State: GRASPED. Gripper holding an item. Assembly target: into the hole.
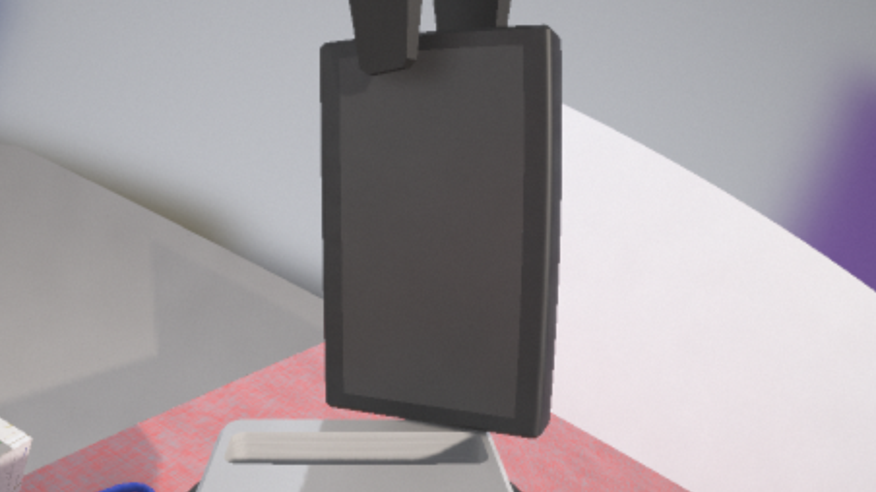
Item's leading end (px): [434, 416]
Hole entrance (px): [356, 447]
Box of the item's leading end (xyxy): [329, 396, 545, 439]
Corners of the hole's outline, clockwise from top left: [232, 431], [479, 431], [491, 463], [221, 463]
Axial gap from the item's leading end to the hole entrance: 0.002 m
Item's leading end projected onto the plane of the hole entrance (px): [433, 423]
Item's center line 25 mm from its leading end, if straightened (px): [438, 324]
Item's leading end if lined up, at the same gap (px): [356, 439]
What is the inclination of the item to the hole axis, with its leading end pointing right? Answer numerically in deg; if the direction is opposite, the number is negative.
1
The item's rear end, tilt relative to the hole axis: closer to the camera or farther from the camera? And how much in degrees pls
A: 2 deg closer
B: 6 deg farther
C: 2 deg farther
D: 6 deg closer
B
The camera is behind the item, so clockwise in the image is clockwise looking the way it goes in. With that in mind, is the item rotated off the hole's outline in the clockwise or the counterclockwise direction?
It's rotated off in the clockwise direction.
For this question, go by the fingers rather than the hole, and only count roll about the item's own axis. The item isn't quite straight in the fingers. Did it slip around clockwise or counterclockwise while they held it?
It slipped around counterclockwise, 29 degrees.
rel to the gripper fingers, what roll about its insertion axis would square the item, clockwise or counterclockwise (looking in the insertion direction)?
clockwise
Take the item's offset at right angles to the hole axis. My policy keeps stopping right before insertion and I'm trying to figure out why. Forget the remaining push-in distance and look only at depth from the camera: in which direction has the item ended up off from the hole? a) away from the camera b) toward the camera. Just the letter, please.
a
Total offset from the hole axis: 0.024 m
